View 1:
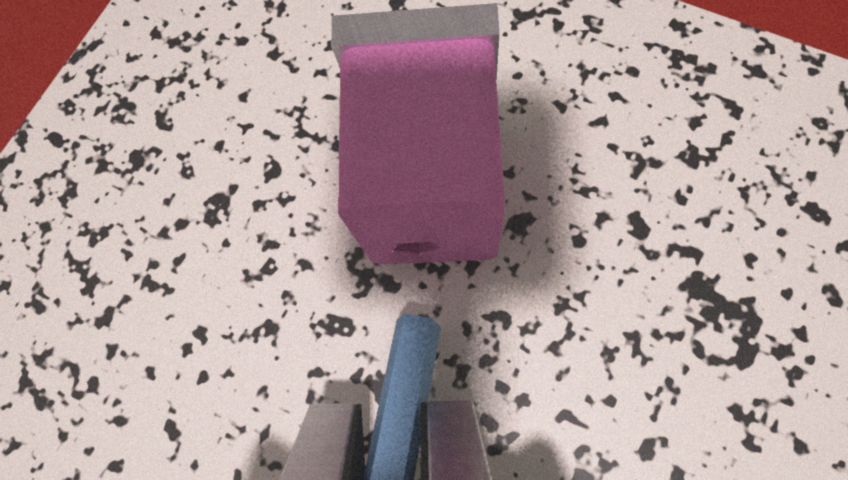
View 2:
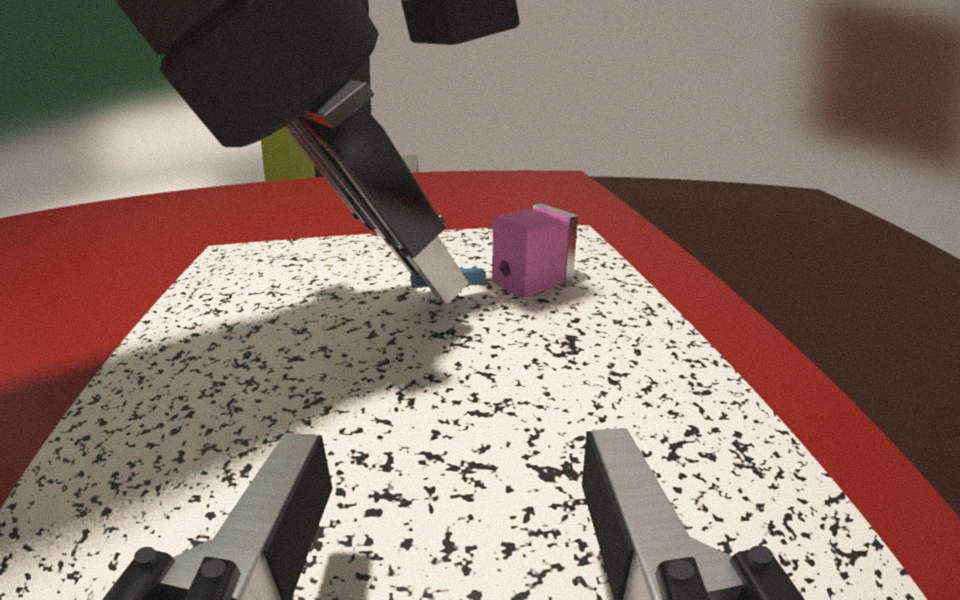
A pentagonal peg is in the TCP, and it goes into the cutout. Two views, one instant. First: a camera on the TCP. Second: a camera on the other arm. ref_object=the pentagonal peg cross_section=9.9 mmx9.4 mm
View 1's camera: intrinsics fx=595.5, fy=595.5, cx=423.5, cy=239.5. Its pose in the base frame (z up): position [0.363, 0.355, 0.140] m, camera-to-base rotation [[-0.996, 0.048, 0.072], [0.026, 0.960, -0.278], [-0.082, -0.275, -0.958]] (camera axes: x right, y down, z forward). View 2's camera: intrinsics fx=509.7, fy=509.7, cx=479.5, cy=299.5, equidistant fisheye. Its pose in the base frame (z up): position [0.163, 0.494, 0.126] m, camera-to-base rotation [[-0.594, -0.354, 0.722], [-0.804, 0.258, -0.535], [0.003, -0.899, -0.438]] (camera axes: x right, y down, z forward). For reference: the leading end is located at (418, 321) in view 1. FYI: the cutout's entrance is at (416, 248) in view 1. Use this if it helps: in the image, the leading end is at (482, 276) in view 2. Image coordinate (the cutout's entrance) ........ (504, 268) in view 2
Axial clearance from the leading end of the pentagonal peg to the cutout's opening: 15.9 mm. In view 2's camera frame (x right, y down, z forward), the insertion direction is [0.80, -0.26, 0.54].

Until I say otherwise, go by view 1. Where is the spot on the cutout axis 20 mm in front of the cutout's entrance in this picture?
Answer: (418, 339)
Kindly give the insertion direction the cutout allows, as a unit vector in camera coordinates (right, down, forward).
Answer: [-0.03, -0.96, 0.28]
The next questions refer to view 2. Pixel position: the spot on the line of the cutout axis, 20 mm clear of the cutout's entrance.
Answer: (476, 276)
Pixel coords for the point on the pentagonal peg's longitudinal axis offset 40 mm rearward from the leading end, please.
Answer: (415, 279)
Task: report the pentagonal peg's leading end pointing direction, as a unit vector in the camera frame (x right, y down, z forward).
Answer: [0.90, -0.05, 0.44]
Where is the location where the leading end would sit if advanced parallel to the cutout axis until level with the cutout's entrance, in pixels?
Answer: (504, 270)
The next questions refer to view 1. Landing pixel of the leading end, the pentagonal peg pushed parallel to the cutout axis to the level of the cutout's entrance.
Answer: (417, 250)
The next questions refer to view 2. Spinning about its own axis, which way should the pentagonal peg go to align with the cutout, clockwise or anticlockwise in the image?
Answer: It should go anticlockwise.
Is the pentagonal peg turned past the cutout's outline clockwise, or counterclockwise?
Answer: clockwise
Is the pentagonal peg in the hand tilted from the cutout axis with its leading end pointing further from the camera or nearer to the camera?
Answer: Nearer
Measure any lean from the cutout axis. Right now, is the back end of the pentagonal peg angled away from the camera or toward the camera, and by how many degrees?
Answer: Away from the camera, 6 degrees
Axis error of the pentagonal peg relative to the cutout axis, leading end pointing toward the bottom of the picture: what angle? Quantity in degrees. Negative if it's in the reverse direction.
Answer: 13
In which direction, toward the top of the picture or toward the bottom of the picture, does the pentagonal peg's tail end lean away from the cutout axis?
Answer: Up
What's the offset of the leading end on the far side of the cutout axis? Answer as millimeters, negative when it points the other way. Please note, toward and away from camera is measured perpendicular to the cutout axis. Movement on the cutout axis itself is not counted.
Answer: 0.6
